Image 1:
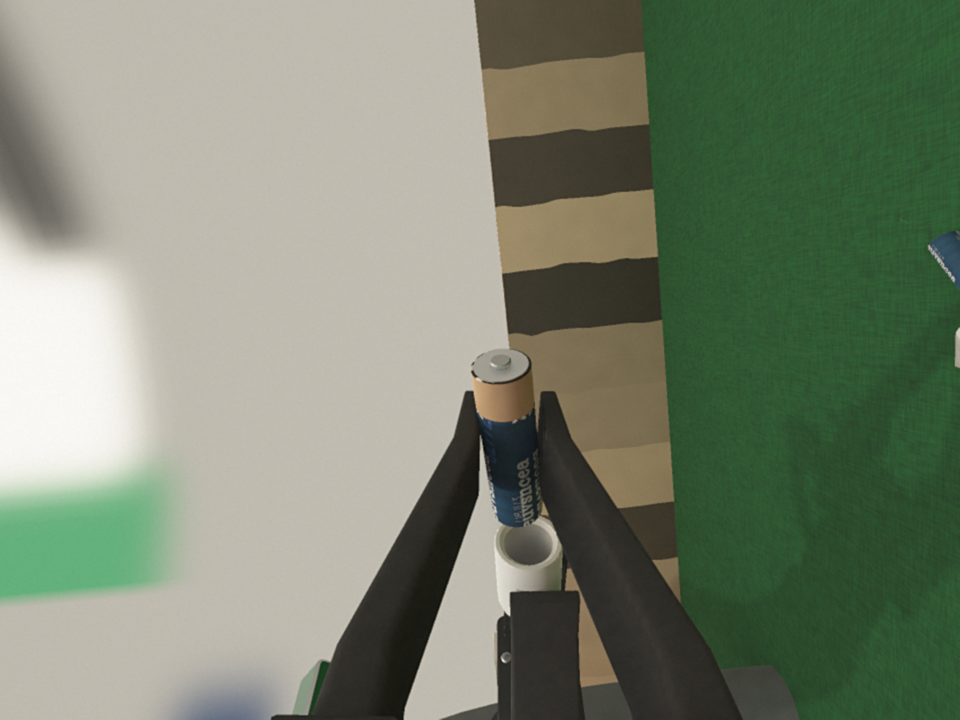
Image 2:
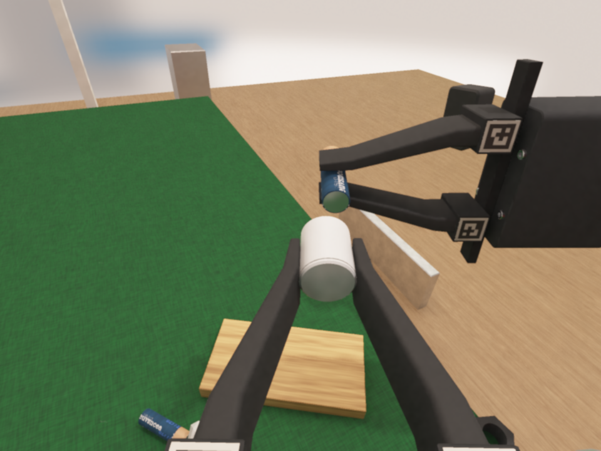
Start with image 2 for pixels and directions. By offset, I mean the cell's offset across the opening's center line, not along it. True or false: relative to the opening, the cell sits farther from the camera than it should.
False

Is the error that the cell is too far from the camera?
No

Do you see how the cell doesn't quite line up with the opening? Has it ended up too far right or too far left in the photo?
It's ended up too far right.

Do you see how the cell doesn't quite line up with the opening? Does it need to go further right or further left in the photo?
It needs to go further left.

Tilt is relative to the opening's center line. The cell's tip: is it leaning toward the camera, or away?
away

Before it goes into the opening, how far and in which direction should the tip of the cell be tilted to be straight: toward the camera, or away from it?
3° toward the camera

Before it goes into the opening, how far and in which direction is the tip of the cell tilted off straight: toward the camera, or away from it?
3° away from the camera
